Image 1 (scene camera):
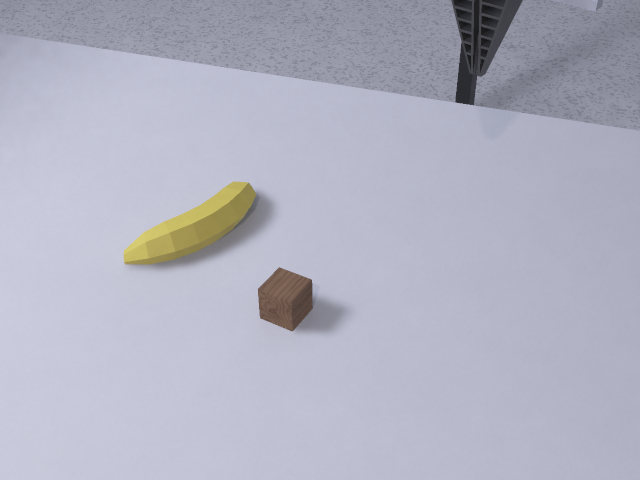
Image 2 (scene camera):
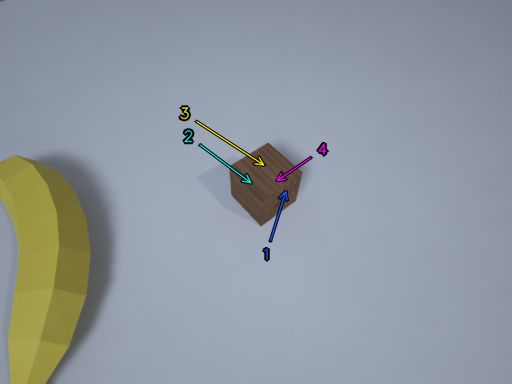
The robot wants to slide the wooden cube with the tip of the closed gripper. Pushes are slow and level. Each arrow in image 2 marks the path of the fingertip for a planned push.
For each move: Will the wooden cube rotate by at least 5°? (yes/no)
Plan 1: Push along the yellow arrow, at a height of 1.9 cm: yes
